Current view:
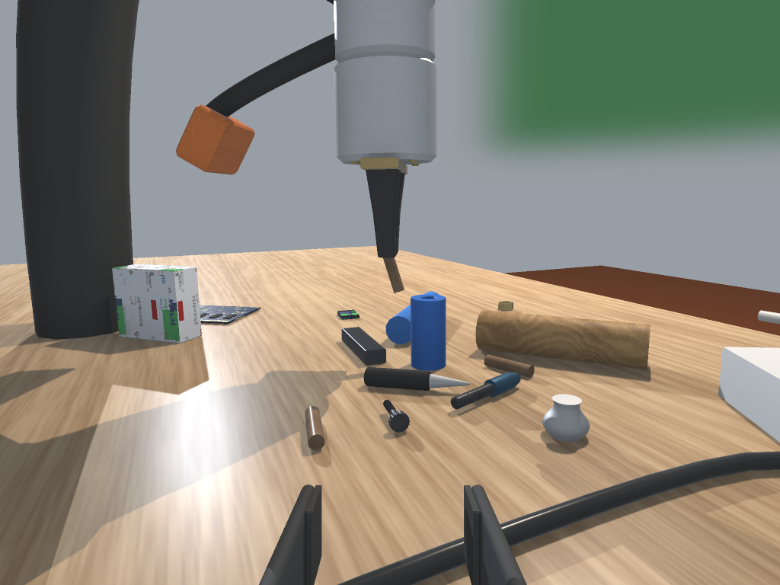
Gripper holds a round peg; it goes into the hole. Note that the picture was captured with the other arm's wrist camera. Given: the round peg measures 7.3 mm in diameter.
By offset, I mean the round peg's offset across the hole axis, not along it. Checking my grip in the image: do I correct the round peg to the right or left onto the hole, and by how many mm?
Right, 19 mm

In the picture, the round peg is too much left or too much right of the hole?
Too much left

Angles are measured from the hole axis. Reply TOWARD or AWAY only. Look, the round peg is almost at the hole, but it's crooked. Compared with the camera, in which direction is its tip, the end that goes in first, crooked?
TOWARD

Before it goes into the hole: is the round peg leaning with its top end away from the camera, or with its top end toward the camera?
away

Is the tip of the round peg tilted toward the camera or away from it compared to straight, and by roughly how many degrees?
Toward the camera, 13°

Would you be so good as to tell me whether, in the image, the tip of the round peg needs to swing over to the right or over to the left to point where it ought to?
It needs to swing 17° over to the left.

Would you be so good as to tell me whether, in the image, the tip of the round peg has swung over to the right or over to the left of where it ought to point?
It has swung 17° over to the right.
